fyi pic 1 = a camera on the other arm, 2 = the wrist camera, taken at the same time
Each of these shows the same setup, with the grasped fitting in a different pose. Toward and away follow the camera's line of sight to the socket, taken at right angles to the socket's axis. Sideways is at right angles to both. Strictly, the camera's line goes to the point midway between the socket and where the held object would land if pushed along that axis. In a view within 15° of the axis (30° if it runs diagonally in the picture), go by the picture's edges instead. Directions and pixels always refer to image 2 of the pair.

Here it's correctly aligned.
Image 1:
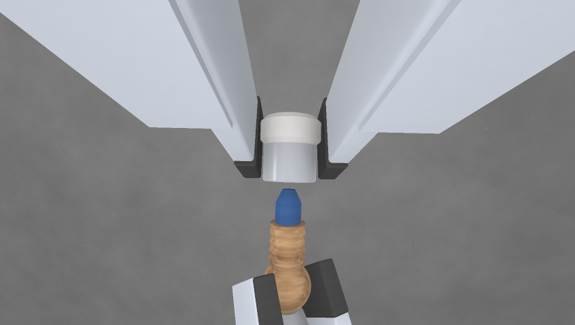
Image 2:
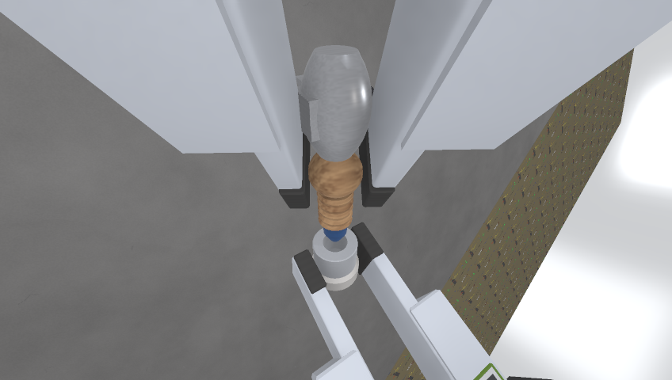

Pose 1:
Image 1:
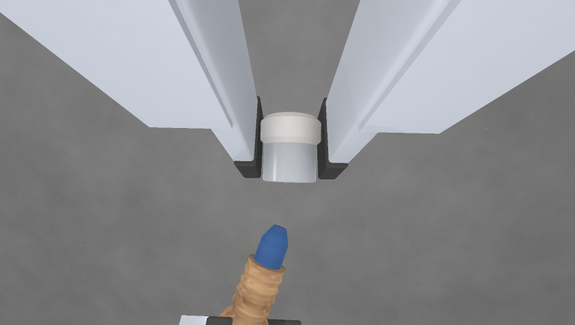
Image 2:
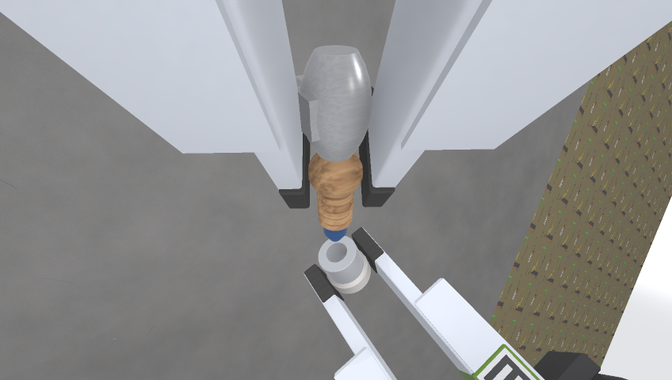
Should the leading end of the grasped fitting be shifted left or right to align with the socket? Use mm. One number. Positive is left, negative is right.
3

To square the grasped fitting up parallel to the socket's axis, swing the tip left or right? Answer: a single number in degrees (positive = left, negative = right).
-19

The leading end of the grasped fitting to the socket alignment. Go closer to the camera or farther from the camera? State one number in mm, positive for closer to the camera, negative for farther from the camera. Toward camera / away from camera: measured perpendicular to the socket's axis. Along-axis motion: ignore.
-5

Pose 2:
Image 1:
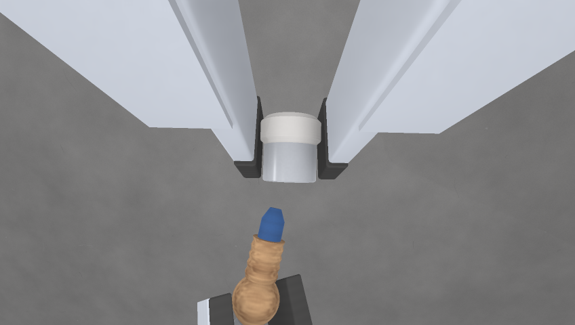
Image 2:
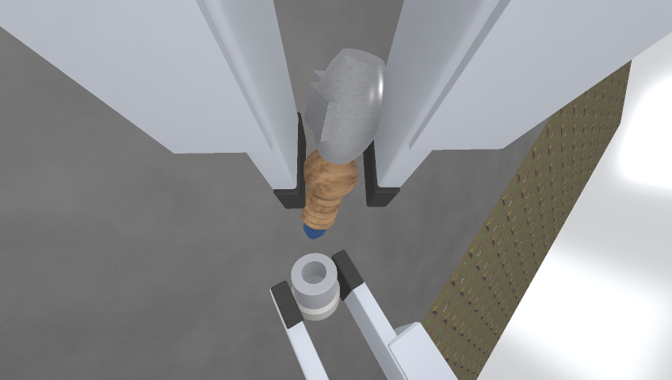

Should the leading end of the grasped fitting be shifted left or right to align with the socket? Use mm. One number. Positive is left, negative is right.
1

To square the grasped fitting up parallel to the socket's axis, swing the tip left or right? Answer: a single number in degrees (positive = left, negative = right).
-13

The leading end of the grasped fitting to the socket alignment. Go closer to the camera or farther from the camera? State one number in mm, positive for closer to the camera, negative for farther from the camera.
11

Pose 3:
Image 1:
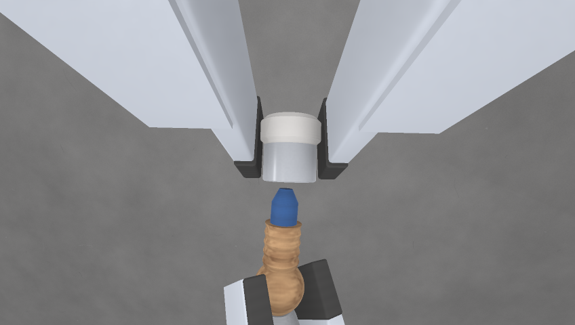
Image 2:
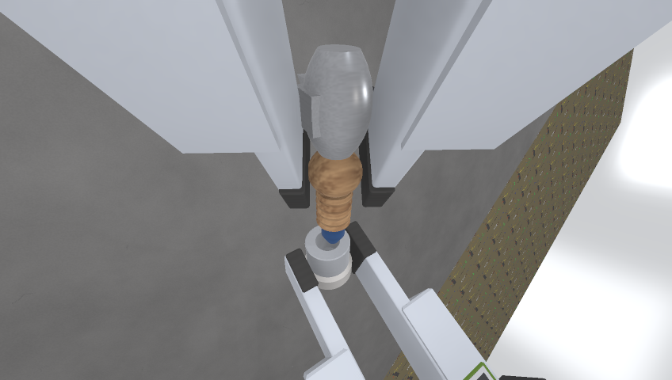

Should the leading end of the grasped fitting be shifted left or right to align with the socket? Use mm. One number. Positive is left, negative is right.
2

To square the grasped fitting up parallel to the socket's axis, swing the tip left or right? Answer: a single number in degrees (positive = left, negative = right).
-1

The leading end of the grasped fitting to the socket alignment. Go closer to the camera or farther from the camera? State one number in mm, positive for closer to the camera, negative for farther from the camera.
-2
